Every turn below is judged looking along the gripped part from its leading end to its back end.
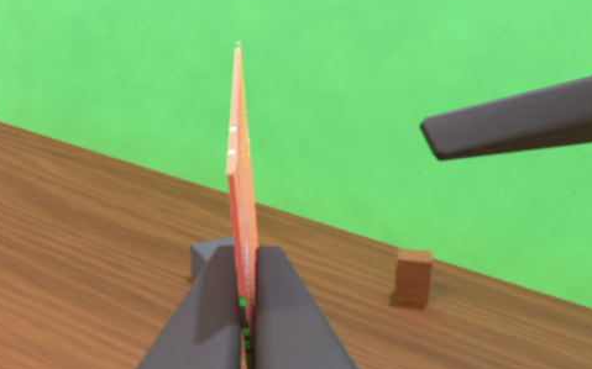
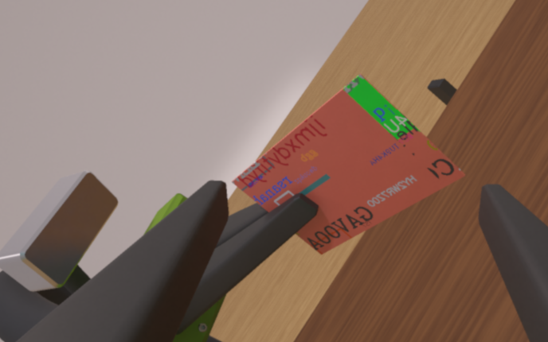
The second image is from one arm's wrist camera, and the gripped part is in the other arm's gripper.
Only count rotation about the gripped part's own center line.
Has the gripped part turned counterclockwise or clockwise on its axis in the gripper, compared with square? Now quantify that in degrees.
5° clockwise
